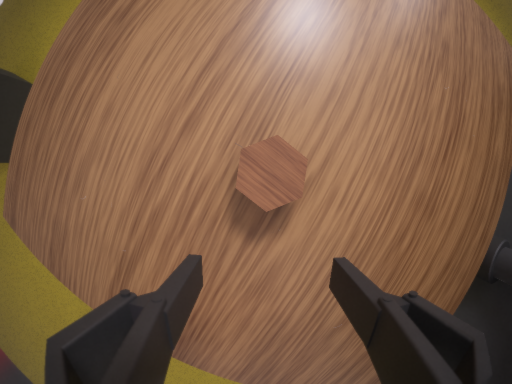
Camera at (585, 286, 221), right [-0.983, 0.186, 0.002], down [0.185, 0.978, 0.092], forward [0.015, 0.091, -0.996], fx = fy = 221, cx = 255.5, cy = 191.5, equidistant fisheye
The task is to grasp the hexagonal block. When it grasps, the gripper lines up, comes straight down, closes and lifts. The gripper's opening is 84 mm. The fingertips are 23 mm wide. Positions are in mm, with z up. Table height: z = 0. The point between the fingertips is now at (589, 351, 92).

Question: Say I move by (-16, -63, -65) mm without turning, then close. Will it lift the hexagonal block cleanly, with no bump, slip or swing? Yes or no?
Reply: Yes

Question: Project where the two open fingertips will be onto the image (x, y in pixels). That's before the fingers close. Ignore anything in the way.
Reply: (220, 170) and (315, 173)

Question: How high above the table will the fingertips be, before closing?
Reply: 28 mm

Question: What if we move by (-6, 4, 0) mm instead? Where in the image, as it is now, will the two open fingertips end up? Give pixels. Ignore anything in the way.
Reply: (212, 275) and (339, 275)

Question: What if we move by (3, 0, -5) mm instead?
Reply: (200, 268) and (325, 271)
